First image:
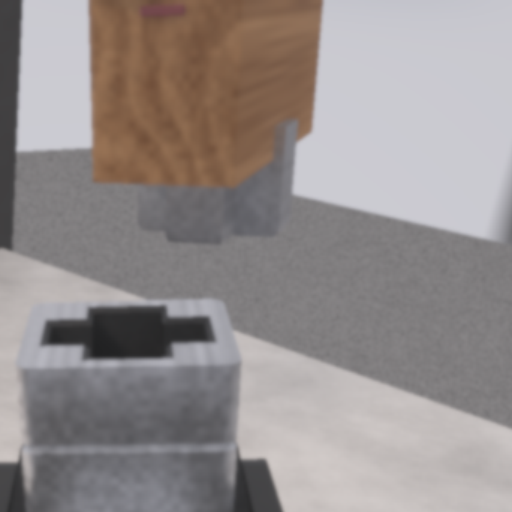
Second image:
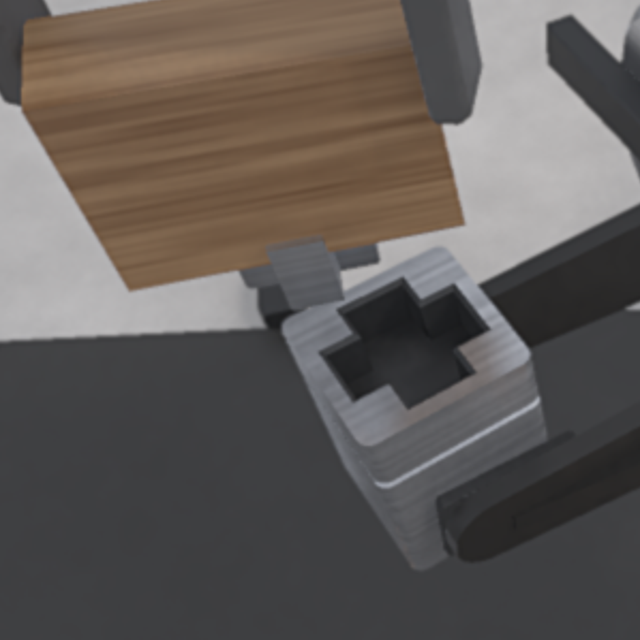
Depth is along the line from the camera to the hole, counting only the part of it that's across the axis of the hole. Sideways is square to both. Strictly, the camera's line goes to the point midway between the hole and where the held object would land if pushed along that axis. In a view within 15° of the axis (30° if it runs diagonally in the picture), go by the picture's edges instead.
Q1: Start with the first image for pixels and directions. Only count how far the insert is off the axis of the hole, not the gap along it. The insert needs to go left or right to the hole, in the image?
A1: Left
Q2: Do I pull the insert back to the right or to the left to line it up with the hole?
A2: left
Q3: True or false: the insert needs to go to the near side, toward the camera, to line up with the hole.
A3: True
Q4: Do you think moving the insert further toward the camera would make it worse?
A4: No
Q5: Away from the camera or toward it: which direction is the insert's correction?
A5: Toward the camera.
